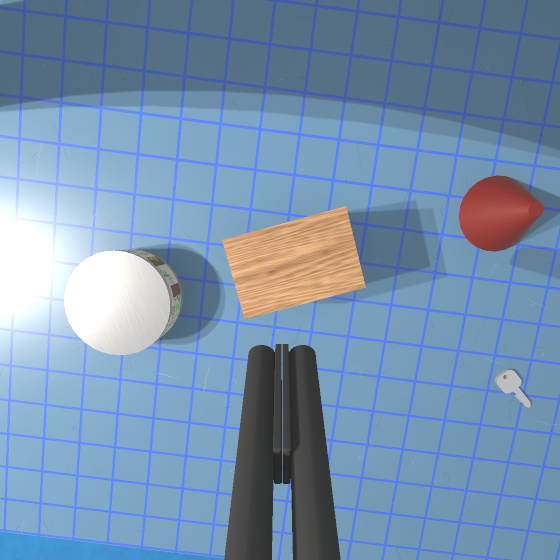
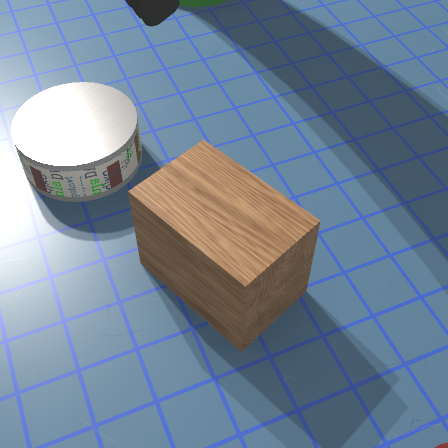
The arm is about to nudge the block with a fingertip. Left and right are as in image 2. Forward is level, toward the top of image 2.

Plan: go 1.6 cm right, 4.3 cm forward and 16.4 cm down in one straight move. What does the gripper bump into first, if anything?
The block
